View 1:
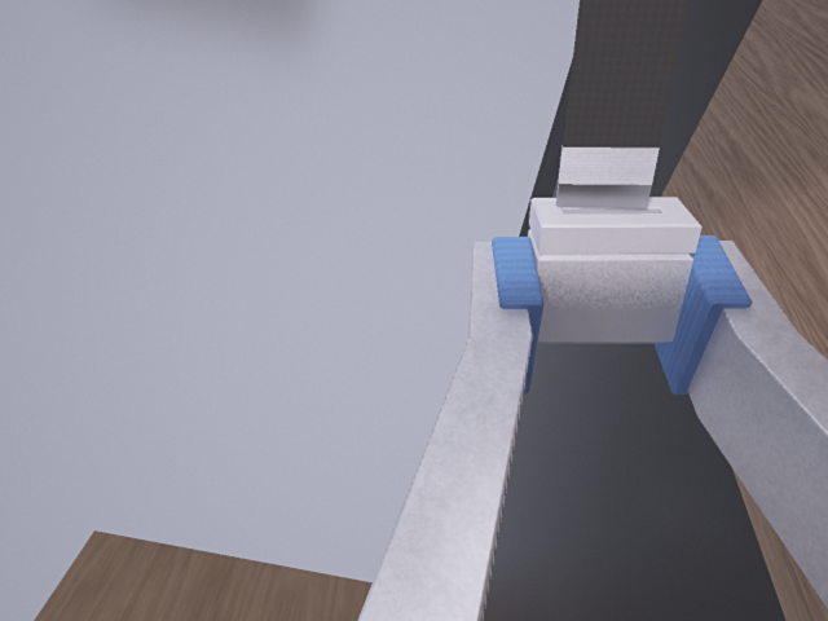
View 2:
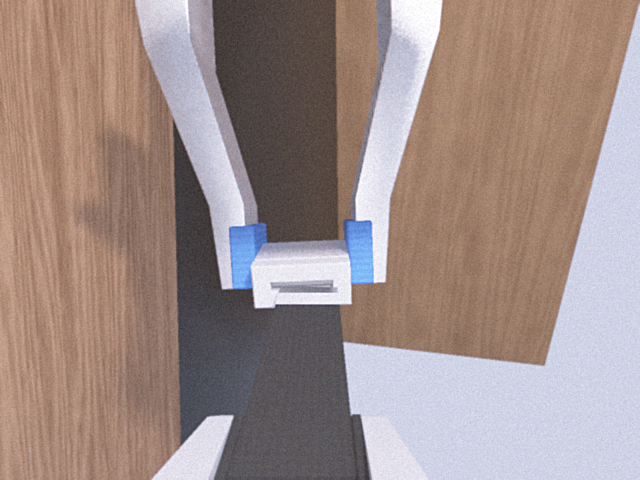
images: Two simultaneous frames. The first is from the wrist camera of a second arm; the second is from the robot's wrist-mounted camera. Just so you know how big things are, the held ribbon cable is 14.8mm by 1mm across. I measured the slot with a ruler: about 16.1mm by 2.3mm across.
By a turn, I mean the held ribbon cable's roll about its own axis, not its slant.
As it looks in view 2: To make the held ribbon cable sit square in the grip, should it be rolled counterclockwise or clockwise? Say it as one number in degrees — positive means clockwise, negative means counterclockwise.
0
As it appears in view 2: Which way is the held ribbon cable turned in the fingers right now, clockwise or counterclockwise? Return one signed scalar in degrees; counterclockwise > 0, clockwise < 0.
0
